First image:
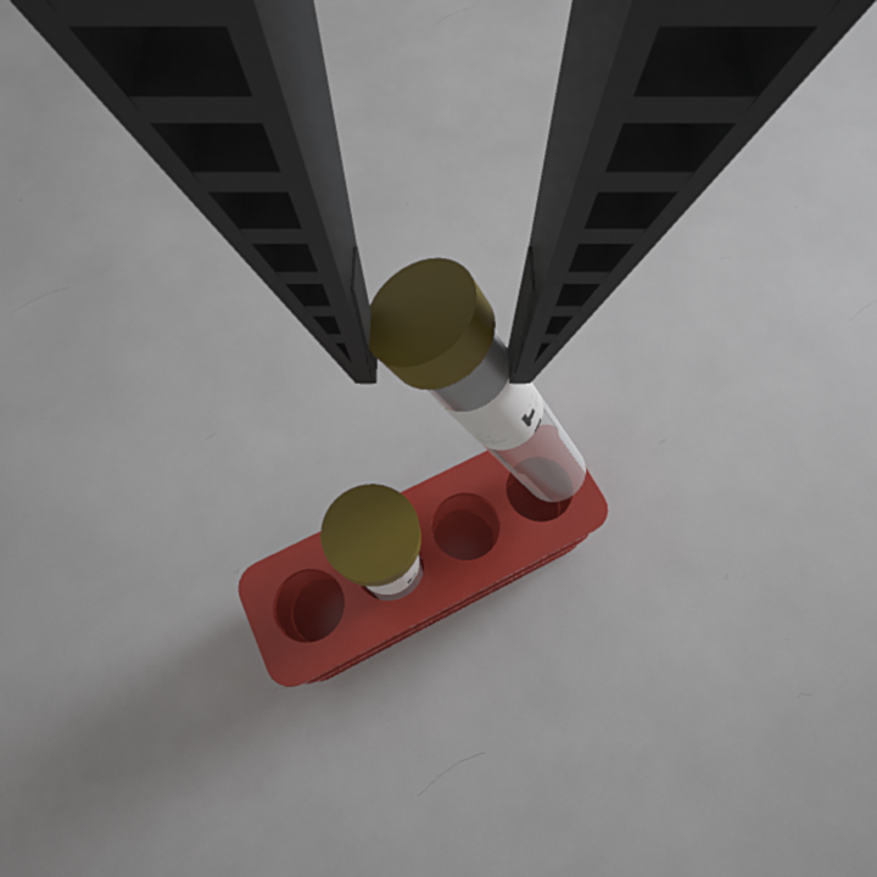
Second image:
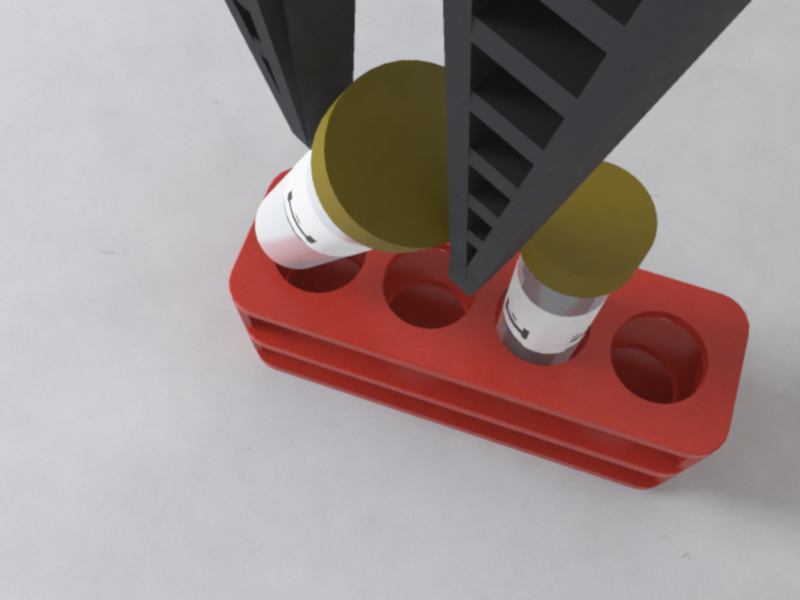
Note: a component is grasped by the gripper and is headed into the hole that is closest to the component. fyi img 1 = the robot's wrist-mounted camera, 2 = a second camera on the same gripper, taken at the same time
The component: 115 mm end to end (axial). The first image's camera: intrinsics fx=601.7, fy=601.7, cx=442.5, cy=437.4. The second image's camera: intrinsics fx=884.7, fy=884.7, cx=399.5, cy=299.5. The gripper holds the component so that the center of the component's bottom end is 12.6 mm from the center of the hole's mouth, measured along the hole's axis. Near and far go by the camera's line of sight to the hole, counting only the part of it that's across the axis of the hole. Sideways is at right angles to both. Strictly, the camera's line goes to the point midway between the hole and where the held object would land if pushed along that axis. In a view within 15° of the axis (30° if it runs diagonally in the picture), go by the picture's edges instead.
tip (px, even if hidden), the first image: (555, 472)
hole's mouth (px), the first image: (539, 488)
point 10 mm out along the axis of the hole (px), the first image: (543, 481)
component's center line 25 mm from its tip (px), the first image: (536, 450)
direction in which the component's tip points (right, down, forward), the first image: [0.42, 0.36, 0.83]
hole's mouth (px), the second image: (319, 249)
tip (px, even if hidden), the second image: (297, 226)
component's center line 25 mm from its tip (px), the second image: (313, 217)
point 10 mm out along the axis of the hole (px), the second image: (317, 234)
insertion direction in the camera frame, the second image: [-0.01, 0.36, 0.93]
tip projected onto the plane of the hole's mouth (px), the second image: (302, 245)
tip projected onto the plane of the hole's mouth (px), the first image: (550, 481)
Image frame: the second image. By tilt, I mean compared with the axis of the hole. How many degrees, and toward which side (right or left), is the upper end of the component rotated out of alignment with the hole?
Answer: 10° to the right
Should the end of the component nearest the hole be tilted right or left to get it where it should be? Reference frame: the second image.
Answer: right
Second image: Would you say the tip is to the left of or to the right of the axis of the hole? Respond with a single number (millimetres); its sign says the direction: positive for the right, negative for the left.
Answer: -5
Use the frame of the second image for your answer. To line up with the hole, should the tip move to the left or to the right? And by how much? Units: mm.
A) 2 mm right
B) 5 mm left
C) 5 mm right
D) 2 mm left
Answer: C
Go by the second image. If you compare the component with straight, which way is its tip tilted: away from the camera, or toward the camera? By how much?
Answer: Away from the camera, 23 degrees
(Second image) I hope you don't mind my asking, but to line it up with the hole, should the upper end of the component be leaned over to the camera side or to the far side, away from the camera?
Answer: Far side
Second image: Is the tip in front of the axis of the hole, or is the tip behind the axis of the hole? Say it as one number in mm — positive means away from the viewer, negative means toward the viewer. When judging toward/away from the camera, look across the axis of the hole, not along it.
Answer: 2
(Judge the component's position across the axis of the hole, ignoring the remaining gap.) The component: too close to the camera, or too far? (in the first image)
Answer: Too far
